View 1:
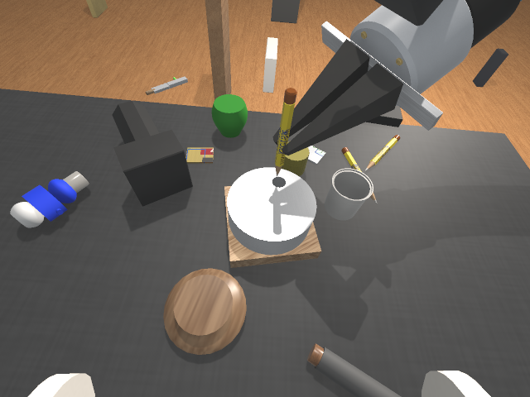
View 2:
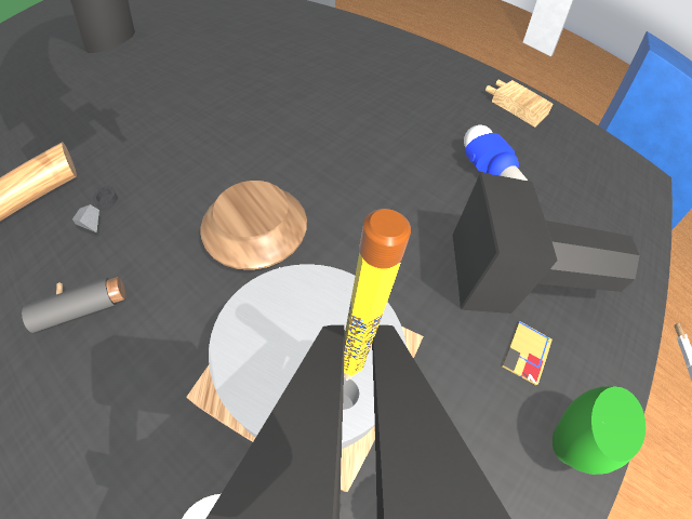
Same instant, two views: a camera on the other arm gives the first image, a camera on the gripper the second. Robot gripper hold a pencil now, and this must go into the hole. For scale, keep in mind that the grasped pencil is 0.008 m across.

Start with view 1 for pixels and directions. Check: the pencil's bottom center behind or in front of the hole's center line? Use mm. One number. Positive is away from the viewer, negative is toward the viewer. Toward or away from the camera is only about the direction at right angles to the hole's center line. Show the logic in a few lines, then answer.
View 1: bottom at (276, 176), hole at (278, 182)
View 2: bottom at (346, 379), hole at (342, 393)
Let g be the gap along the axis, d the offset away from view 1's camera, and s the offset to the right in view 1
s ≈ -2.7 mm
In view 1 it looks 4.9 mm out along the axis: 0.64 g + 0.77 d + 0.01 s = 4.9
In view 2 it looks 0.4 mm across the axis (right is positive): 0.86 d - 0.51 s = 0.4
Solving: g = 9.1 mm, d = -1.1 mm
Answer: -1.1
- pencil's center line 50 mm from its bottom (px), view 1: (284, 133)
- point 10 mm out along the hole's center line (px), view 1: (280, 175)
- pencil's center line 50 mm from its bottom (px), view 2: (363, 319)
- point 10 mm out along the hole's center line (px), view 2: (344, 386)
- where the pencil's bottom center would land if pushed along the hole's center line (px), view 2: (345, 386)
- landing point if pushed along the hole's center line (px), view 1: (275, 182)
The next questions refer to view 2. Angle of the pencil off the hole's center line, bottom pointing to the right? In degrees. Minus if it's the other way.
0
